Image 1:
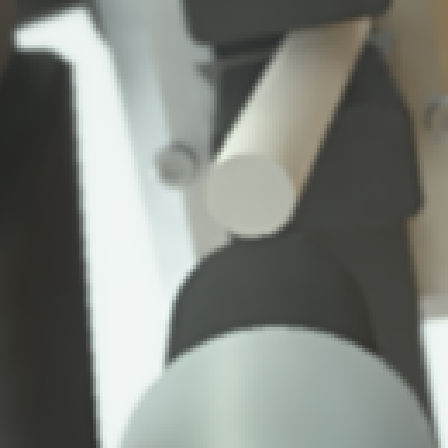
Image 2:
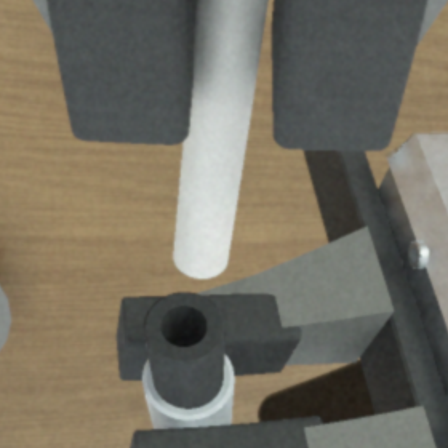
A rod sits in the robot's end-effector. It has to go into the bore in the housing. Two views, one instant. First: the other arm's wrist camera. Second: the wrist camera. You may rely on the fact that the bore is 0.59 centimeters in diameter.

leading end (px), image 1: (249, 195)
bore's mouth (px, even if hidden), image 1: (269, 328)
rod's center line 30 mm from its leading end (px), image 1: (315, 59)
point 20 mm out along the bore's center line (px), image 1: (263, 223)
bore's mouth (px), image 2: (184, 326)
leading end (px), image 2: (200, 257)
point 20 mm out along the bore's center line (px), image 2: (178, 246)
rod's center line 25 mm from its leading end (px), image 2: (225, 61)
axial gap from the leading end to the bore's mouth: 18.8 mm
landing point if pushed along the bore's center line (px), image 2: (202, 330)
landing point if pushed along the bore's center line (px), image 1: (251, 288)
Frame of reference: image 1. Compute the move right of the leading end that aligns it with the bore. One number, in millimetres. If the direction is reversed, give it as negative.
0.9
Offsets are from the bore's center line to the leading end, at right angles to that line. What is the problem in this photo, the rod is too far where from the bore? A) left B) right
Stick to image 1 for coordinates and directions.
A
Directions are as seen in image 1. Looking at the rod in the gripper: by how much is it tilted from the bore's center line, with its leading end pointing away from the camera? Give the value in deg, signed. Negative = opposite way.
6
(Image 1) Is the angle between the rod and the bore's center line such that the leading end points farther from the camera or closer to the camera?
farther
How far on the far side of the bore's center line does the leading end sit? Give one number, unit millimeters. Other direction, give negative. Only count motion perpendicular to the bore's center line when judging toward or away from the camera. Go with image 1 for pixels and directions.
-2.2
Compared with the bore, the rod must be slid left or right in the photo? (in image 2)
Left
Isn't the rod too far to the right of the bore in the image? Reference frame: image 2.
Yes
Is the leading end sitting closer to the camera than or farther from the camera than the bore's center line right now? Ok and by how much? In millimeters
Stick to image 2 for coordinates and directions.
closer, 0.7 mm
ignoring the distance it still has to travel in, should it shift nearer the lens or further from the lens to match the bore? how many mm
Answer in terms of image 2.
further from the lens, 0.7 mm
